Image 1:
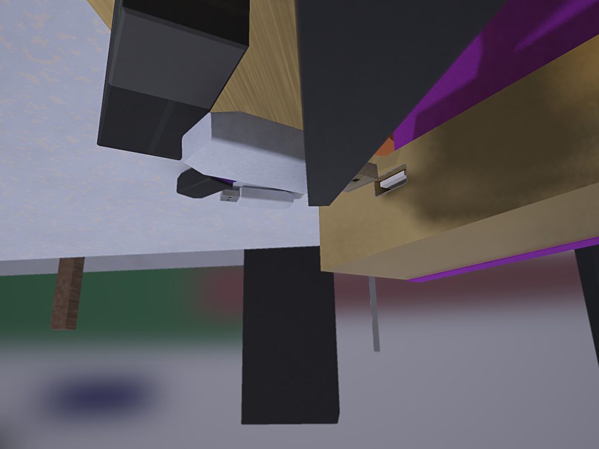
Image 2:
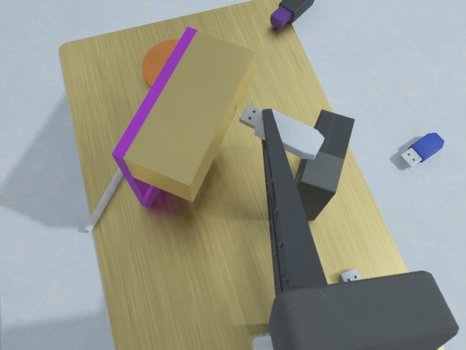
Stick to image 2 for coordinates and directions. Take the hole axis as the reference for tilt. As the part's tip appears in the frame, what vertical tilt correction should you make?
Tip tilted down

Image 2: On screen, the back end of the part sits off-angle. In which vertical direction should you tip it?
Up

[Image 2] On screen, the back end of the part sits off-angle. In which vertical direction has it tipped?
Down

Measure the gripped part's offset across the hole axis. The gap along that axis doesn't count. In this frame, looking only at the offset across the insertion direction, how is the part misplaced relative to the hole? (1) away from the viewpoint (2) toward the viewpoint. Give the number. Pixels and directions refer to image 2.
1

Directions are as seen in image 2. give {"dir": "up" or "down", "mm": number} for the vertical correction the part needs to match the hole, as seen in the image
{"dir": "down", "mm": 3.5}

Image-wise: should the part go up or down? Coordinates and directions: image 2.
Down

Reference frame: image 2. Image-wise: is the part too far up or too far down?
Too far up

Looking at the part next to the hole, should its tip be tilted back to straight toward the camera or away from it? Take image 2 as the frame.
Its tip should be tilted back toward the camera.

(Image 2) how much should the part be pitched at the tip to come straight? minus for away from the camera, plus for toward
+7.2°

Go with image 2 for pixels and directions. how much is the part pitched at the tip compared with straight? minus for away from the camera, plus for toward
-7.2°
